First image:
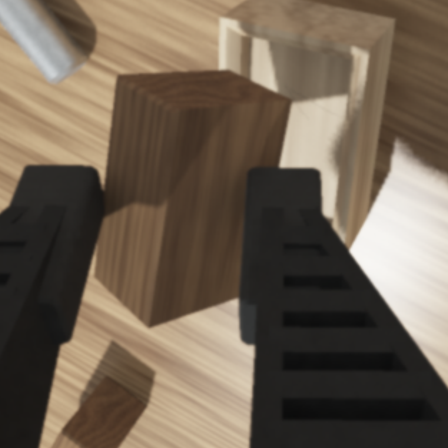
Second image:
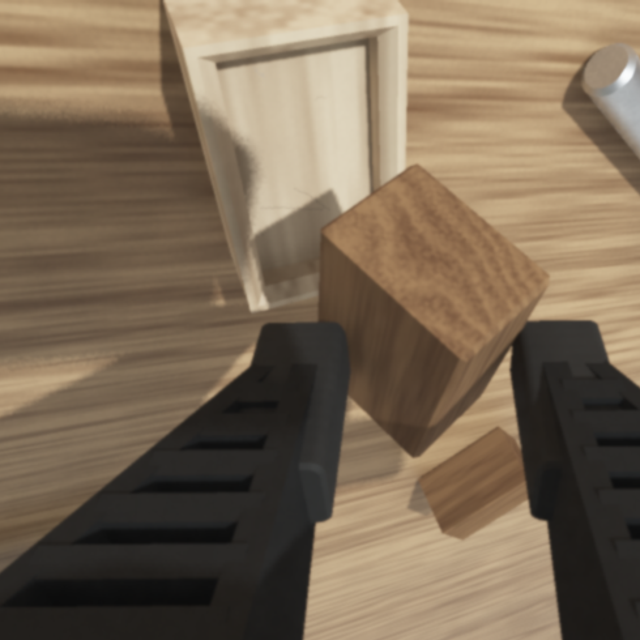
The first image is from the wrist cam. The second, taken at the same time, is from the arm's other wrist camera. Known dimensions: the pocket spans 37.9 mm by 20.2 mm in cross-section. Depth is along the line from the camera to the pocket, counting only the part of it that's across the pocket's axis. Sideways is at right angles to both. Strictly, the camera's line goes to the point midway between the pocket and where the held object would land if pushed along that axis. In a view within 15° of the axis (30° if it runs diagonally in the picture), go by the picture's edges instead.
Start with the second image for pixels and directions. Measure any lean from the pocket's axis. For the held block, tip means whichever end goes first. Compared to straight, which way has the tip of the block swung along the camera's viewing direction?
Toward the camera
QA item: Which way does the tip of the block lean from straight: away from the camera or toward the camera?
The tip leans 20.2° toward the camera.
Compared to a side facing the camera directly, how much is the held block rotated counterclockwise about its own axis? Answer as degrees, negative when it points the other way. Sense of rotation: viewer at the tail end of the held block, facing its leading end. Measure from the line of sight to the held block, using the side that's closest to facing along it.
-26.8
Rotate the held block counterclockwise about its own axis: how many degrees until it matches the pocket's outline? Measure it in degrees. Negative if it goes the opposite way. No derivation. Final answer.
-0.5
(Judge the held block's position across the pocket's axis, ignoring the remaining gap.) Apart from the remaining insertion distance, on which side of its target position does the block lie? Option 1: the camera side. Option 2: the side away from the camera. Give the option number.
2
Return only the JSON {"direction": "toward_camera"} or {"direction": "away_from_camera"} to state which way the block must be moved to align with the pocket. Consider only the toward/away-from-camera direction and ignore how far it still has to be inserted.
{"direction": "toward_camera"}
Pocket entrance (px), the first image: (284, 148)
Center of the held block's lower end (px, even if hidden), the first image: (244, 180)
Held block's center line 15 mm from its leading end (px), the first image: (166, 195)
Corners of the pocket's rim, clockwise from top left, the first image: (236, 38), (347, 64), (327, 247), (231, 217)
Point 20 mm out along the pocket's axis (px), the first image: (234, 205)
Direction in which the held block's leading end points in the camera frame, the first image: [0.70, -0.09, 0.71]
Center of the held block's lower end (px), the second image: (357, 274)
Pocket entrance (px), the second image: (318, 185)
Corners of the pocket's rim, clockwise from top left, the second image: (218, 71), (383, 44), (385, 263), (268, 295)
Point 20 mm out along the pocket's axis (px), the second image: (365, 281)
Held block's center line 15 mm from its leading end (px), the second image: (439, 349)
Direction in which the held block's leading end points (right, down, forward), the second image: [-0.72, -0.66, 0.20]
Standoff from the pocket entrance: 16.1 mm
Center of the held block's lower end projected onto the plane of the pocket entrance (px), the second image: (320, 199)
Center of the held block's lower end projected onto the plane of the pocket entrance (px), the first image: (284, 136)
